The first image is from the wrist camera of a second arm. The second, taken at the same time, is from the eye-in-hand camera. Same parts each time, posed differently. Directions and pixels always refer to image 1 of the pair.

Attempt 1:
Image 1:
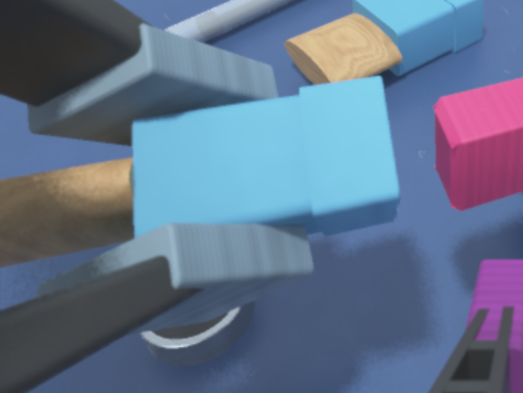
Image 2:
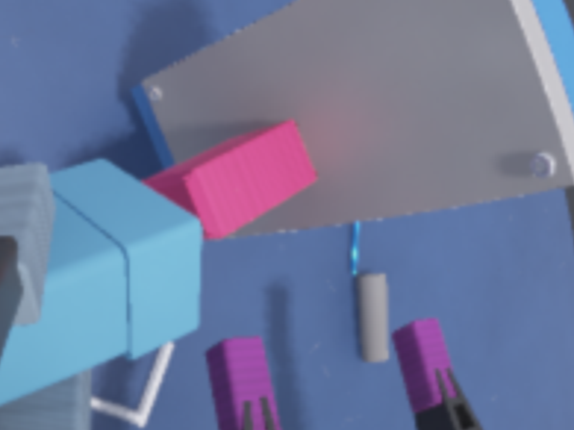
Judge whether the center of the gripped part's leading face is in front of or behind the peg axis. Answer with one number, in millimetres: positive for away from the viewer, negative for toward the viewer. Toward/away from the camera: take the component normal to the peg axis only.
-7.0
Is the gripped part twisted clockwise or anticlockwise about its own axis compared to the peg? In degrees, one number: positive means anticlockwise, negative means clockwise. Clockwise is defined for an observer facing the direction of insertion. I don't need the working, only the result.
-30
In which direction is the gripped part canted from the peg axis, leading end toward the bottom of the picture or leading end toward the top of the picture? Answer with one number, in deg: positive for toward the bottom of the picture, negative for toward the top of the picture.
5
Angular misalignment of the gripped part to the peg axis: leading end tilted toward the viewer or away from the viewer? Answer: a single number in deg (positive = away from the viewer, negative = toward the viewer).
-4
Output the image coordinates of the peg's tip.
(442, 157)
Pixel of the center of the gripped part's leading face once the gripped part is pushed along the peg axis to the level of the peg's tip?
(444, 138)

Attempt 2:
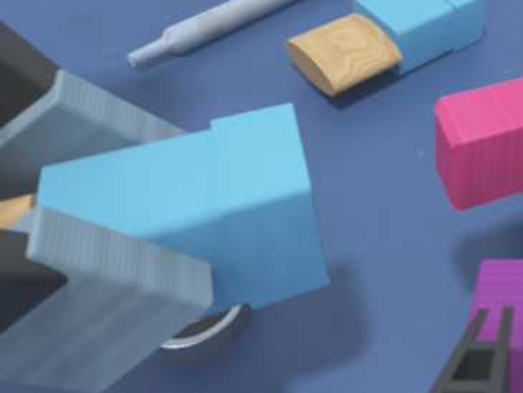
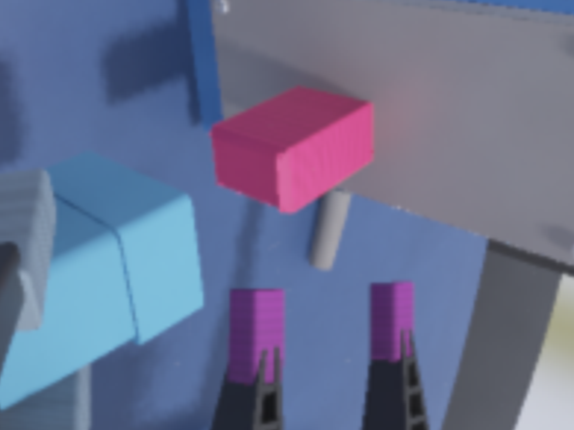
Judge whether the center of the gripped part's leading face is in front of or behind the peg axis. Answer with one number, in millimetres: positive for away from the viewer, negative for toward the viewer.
0.0
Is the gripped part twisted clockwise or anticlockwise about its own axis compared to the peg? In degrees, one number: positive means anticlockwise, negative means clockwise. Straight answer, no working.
0
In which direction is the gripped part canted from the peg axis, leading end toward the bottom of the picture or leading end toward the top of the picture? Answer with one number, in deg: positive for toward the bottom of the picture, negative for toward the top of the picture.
0
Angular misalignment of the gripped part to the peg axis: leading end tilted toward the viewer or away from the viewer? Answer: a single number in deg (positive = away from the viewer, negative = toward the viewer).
0
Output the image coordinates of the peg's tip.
(442, 157)
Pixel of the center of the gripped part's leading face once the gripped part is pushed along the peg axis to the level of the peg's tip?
(442, 157)
